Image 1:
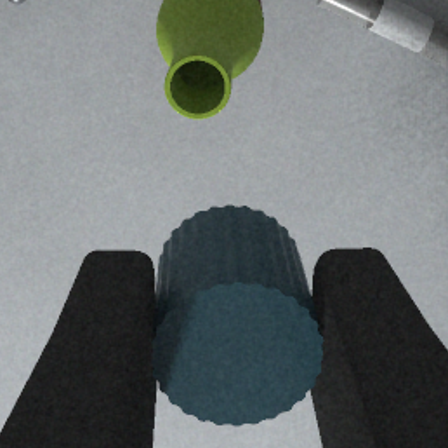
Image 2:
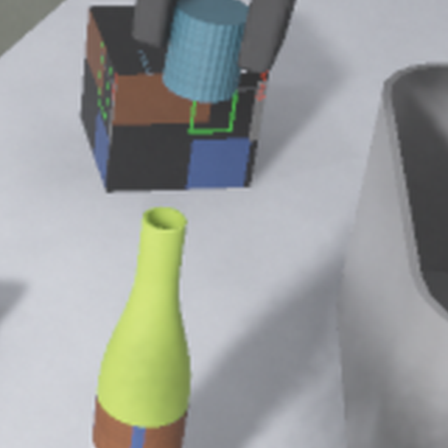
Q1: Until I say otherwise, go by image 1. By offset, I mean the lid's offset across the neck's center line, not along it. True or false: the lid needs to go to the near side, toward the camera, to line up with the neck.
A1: True
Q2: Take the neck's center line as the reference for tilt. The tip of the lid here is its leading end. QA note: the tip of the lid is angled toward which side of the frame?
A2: Left
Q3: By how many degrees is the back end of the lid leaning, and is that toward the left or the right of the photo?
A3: 3°, toward the right.
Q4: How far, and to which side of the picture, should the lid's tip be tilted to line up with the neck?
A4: 3° to the right
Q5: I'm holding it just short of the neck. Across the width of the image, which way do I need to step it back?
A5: To the left.
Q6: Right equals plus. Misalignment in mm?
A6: 6.3 mm
